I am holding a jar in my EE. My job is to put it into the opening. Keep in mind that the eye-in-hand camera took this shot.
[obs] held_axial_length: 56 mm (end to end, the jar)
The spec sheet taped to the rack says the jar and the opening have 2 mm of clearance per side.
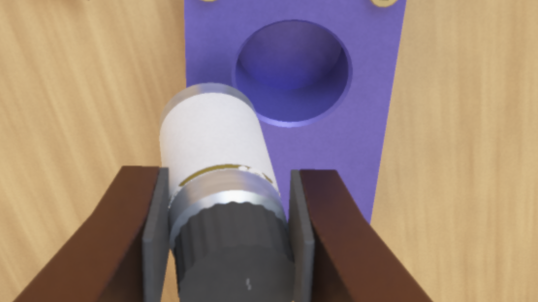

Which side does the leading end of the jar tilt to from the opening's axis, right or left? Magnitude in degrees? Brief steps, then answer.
Leading end at [207, 121]
50 mm back along its center line: [235, 266]
If it were straight, that would be at [195, 268]
The difference has a component of 39.9 px right
At about 5.48 px/mm, that's 39.9 / 5.48 = 7.3 mm
Its back end leans asin(7.3 / 50) = 8° that way, so its leading end points left
=> 8° left

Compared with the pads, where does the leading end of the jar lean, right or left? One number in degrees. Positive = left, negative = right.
8

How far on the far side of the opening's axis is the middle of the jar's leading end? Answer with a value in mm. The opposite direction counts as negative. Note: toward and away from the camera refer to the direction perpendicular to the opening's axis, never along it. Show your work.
Leading end at [207, 121], opening at [292, 75]
Gap along the axis ≈ 7.8 mm
Pushed straight in, it lands at [208, 104]
Its miss has a component of 29.0 px farther from the camera
Scale that way ≈ 3.65 px/mm
Offset = 29.0 / 3.65 = 7.9 mm
=> 7.9

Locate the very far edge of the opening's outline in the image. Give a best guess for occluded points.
[290, 124]

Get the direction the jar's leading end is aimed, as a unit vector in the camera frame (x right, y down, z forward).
[-0.15, -0.60, 0.78]

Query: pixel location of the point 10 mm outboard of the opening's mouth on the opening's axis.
[293, 97]
